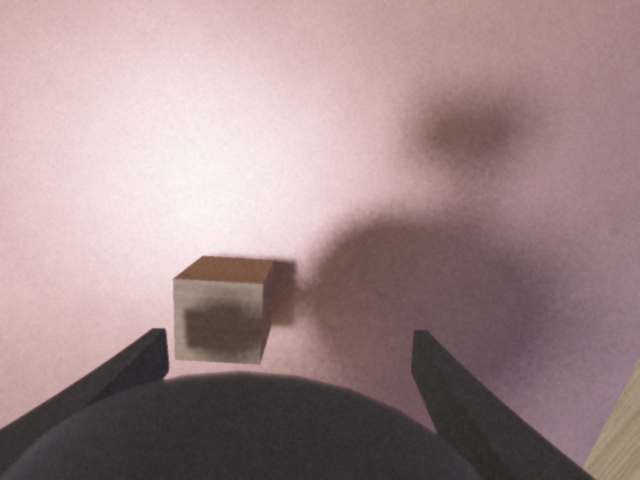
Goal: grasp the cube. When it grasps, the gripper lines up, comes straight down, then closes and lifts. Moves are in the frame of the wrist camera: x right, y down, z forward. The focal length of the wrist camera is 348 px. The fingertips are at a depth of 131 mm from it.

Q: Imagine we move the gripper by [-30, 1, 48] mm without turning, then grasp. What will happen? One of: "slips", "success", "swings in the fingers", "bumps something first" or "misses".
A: success

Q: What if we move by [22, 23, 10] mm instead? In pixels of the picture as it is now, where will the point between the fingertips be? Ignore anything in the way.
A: [346, 398]

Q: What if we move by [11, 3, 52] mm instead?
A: [320, 325]

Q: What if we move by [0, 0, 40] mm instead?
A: [297, 323]

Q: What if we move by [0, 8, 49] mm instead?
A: [298, 335]

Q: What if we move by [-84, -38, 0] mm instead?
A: [68, 248]

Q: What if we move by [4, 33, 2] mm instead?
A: [301, 435]

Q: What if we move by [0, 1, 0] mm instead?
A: [290, 351]

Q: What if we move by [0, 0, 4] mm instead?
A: [291, 346]
